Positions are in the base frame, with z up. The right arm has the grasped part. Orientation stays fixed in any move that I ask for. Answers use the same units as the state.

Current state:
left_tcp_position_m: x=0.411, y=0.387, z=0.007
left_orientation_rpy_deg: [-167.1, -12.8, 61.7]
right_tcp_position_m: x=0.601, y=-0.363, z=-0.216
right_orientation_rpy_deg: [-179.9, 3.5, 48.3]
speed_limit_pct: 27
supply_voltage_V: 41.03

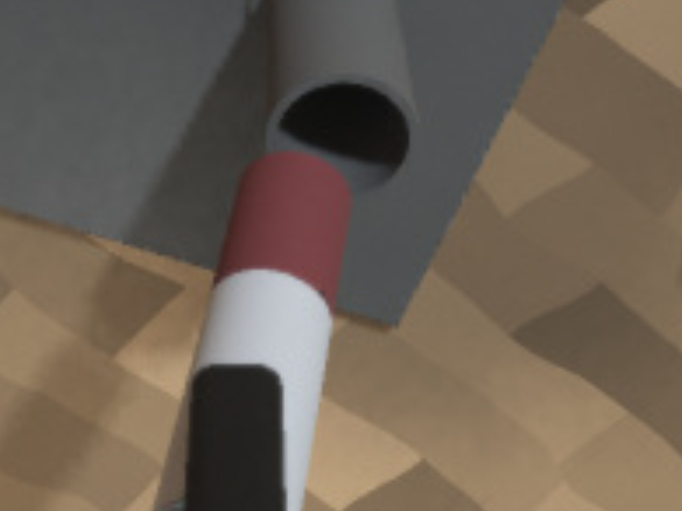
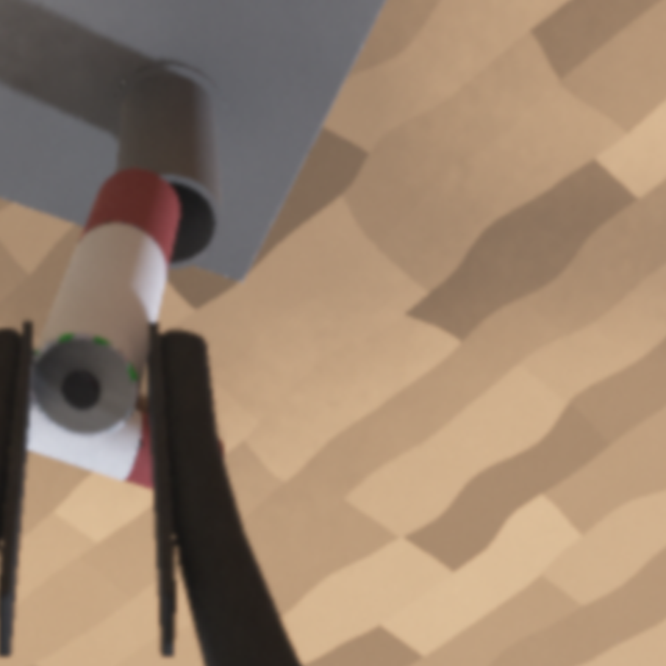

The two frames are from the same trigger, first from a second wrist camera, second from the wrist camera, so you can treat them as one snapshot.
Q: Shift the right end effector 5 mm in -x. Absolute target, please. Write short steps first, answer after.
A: Now at x=0.601, y=-0.363, z=-0.216
Move by x=-0.005, y=0.000, z=0.000
x: 0.601 - 0.005 = 0.596
y: -0.363 + 0.000 = -0.363
z: -0.216 + 0.000 = -0.216
=> x=0.596, y=-0.363, z=-0.216
